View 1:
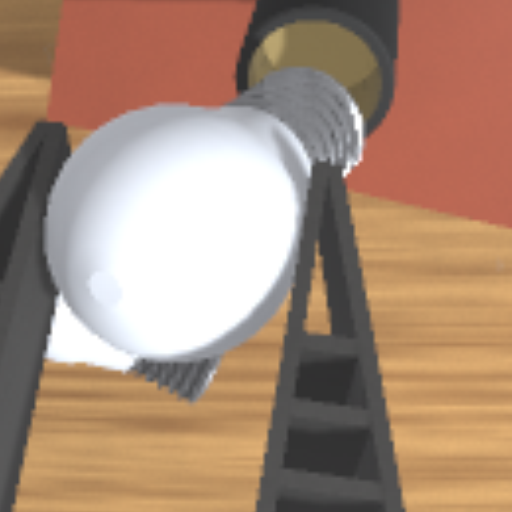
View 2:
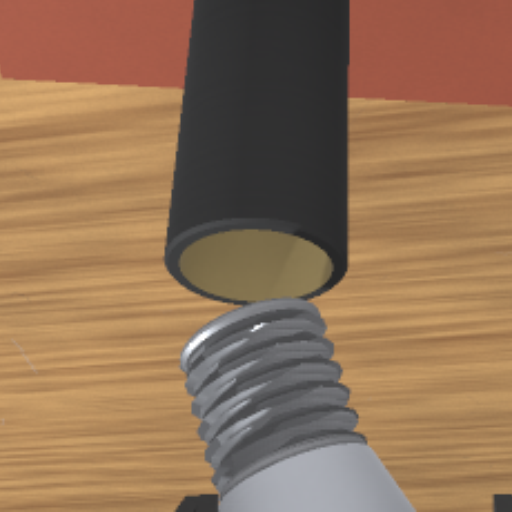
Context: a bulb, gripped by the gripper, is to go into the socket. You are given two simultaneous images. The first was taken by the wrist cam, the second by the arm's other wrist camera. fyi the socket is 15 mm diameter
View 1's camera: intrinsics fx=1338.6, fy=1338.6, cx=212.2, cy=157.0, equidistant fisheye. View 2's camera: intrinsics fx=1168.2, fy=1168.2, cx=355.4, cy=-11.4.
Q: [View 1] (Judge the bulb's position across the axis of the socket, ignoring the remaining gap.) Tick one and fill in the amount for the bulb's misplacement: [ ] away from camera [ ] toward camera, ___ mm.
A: Away from camera, 1.6 mm

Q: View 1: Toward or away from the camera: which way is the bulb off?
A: Away from the camera

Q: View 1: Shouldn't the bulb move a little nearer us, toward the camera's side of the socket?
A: Yes

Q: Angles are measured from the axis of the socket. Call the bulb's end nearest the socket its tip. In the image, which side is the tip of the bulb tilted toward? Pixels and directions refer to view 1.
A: Right
